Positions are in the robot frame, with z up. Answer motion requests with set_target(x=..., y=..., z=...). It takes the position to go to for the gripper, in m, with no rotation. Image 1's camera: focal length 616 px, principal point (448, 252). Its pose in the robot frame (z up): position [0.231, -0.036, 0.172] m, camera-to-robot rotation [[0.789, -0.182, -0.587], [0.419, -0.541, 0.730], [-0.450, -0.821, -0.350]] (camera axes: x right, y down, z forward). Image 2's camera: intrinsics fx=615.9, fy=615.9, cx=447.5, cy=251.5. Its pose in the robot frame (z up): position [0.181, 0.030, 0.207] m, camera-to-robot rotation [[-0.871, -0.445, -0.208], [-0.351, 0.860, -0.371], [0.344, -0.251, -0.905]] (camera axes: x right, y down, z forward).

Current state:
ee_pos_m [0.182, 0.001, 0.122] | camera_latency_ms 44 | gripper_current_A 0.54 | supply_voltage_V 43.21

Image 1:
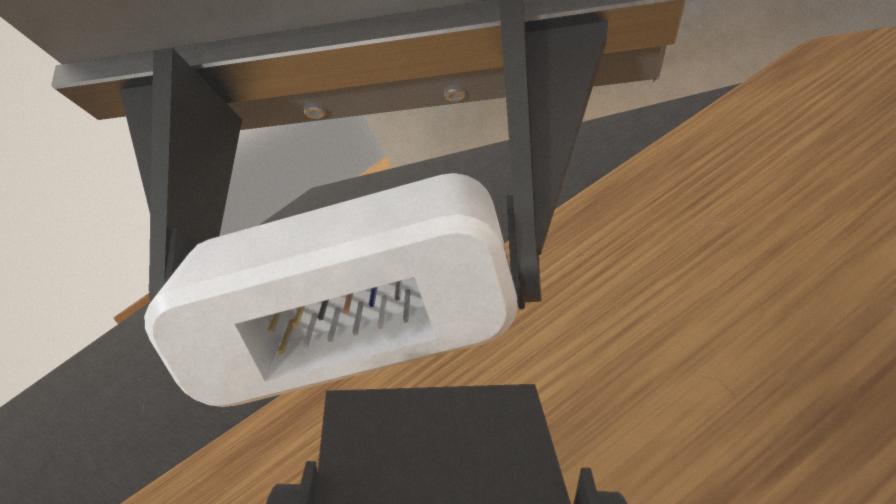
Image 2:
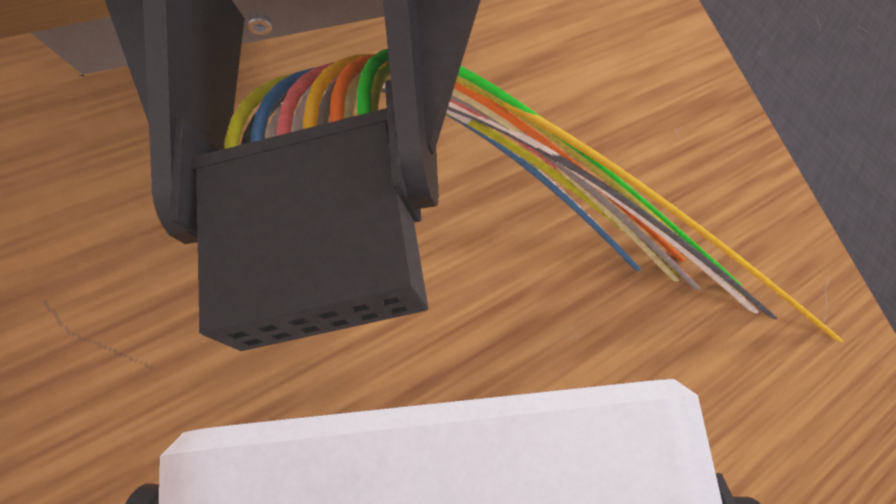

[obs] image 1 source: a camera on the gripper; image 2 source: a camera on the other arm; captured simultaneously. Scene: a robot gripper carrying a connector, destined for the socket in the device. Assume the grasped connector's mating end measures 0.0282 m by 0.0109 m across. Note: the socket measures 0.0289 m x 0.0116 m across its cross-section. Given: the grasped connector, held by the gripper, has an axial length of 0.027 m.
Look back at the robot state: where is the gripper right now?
[0.182, 0.001, 0.122]
